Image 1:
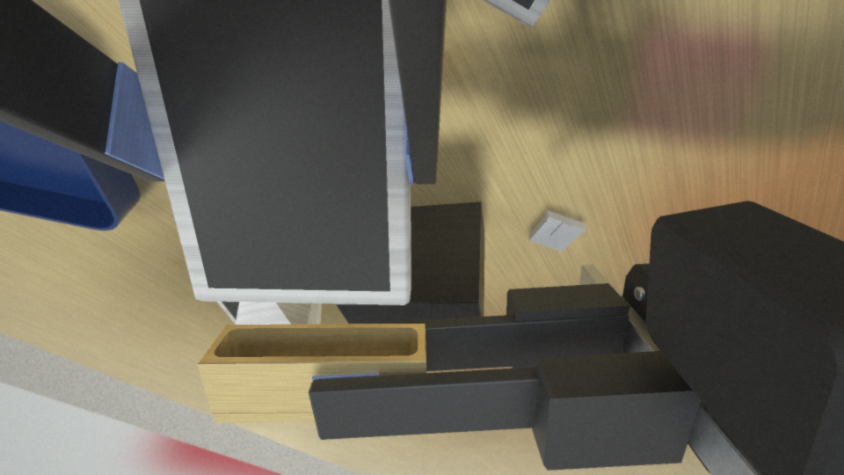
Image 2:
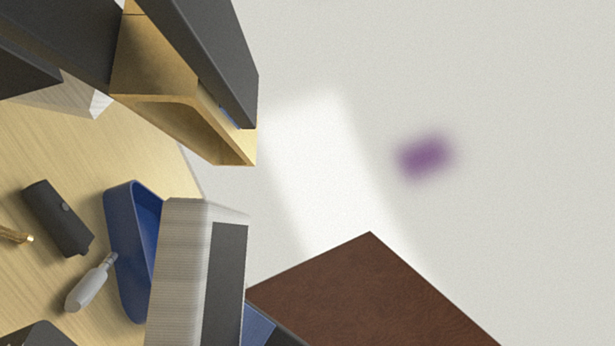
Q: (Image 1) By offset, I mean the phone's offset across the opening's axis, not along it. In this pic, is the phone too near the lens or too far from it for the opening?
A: Too near

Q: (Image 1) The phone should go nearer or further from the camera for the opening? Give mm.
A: Further, 6 mm.

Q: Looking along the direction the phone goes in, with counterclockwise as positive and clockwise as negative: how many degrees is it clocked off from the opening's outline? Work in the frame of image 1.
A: -2°

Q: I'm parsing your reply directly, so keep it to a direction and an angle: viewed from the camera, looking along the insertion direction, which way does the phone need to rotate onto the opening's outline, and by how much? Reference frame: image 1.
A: counterclockwise 2°

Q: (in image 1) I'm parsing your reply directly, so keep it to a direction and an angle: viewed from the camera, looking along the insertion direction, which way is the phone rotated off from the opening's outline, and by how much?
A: clockwise 2°

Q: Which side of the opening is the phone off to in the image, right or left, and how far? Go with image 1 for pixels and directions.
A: Left, 2 mm
